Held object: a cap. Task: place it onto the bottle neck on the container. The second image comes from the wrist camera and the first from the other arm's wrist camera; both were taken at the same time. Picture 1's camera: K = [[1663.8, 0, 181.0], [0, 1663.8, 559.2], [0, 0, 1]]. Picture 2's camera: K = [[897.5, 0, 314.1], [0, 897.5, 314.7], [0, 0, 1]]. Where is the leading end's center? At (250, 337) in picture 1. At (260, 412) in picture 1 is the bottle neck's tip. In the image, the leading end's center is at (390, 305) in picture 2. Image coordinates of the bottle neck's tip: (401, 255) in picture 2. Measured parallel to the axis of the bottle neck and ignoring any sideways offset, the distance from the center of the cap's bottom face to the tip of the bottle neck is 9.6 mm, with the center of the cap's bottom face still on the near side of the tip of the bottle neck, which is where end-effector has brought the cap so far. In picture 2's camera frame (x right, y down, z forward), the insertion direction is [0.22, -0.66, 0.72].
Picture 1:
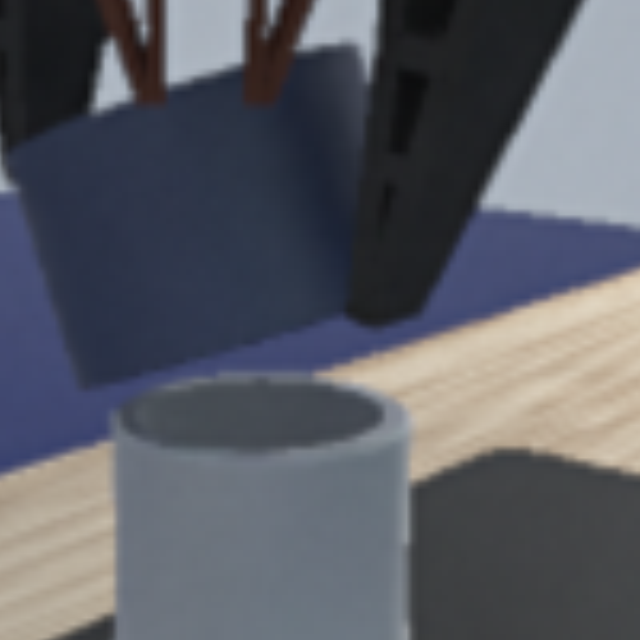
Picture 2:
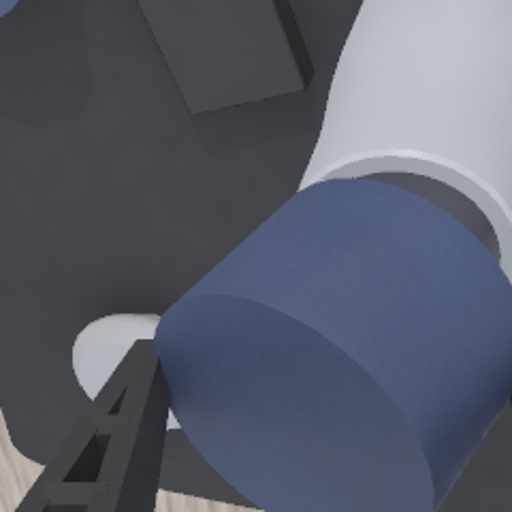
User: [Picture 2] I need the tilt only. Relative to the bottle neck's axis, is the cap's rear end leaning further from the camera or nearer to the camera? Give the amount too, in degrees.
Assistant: Further, 4°

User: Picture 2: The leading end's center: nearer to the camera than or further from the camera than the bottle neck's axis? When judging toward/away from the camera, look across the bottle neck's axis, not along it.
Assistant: Further

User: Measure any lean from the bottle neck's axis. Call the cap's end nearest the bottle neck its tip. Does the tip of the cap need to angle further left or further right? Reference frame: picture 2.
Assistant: Further left

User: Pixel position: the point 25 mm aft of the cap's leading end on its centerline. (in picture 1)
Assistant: (188, 127)

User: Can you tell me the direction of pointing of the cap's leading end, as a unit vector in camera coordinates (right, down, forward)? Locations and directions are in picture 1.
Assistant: [0.29, 0.94, 0.15]

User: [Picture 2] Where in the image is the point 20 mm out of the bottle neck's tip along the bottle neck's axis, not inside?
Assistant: (379, 345)

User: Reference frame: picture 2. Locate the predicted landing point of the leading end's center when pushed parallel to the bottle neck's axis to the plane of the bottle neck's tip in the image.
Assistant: (400, 264)

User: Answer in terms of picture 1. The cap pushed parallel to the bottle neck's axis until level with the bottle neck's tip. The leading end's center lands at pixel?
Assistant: (251, 415)

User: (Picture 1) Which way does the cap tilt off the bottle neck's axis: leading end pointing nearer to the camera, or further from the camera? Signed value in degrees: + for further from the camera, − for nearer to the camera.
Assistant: -12

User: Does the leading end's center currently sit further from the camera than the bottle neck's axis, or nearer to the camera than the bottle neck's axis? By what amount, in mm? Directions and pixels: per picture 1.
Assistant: Nearer, 1 mm
